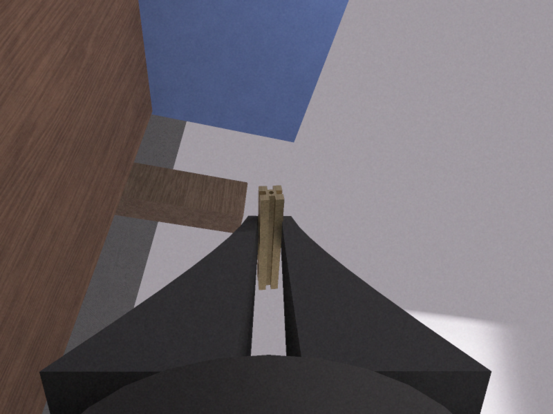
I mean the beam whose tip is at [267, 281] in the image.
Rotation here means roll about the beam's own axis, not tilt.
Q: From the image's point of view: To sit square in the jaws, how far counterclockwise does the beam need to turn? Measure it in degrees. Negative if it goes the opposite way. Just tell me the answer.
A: -7.0

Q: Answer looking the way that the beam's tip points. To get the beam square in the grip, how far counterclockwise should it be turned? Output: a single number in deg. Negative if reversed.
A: -7.0

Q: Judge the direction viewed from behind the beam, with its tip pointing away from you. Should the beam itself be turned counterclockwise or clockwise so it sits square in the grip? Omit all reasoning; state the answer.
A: Clockwise
